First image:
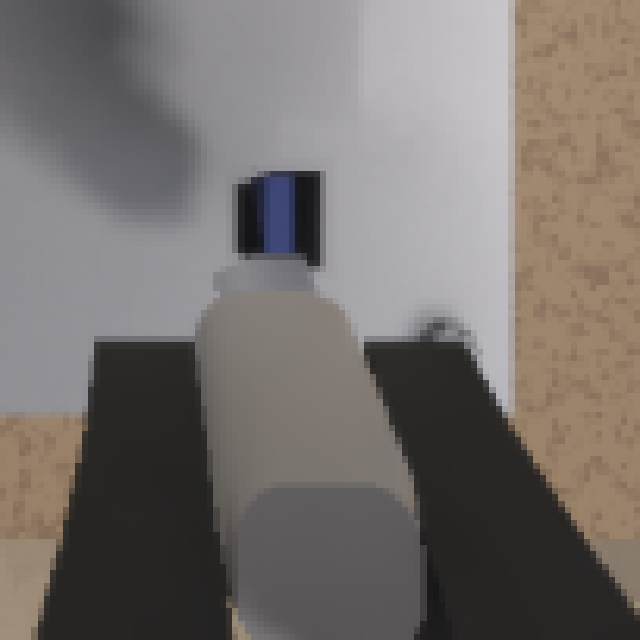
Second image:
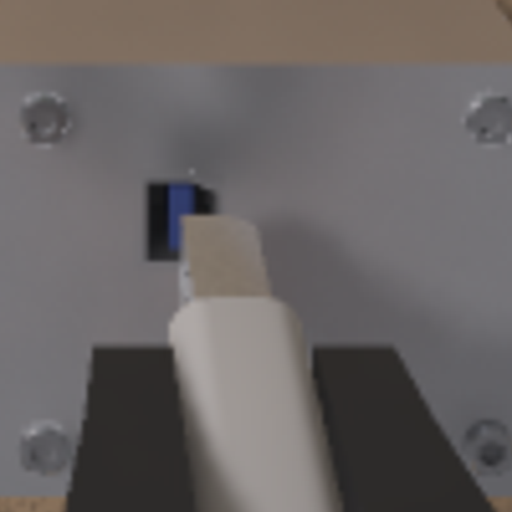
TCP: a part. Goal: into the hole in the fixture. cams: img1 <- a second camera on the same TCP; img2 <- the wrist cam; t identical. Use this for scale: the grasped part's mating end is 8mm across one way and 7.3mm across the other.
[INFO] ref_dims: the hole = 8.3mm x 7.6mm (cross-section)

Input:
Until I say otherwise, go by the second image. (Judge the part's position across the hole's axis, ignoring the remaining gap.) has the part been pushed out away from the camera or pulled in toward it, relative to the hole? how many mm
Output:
pulled in toward the camera, 1.7 mm

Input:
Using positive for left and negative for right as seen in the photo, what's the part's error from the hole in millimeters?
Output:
-3.1 mm

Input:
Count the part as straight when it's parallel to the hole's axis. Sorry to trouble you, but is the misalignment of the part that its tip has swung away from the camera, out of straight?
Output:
No

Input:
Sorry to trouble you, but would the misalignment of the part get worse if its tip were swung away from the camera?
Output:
No

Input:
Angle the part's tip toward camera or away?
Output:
away
